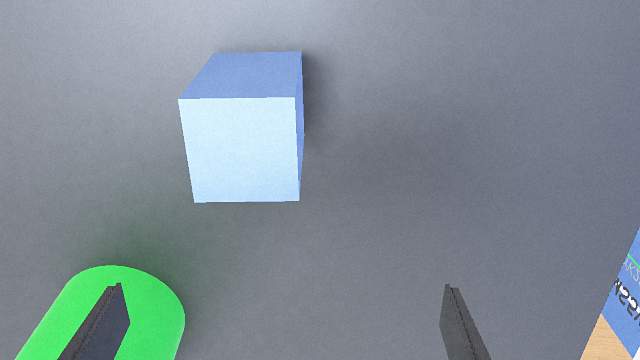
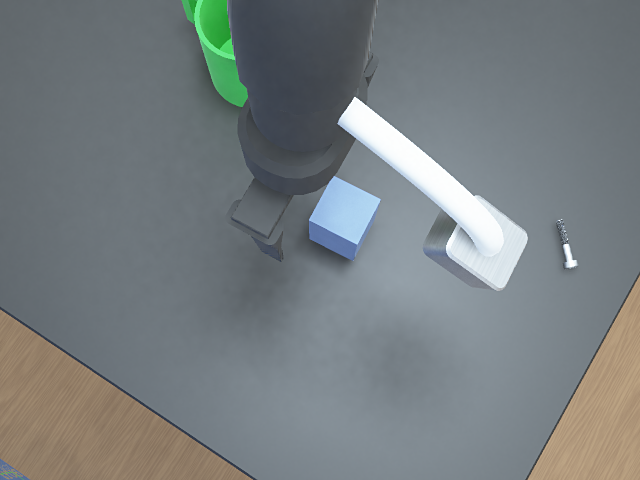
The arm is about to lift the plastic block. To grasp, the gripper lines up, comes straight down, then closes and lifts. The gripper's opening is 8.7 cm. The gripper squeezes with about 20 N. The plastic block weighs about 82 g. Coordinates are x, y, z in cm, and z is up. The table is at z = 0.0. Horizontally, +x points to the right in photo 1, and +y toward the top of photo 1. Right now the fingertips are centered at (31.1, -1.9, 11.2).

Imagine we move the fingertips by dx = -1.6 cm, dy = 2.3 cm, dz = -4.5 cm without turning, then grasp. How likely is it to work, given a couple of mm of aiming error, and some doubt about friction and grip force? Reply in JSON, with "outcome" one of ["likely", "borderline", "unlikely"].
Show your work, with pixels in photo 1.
Open fingertips: (111, 157) and (372, 158)
Their height above the table: 6.7 cm
Way in: clear.
Between the pads: nothing. They close 0.6 cm short of it.
Answer: {"outcome": "unlikely"}

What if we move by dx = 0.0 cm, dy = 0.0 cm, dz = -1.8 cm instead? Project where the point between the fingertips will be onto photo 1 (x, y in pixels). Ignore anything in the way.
(287, 263)

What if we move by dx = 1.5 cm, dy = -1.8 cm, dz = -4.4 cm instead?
(332, 258)

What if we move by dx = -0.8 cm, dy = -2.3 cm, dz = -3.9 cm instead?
(271, 278)
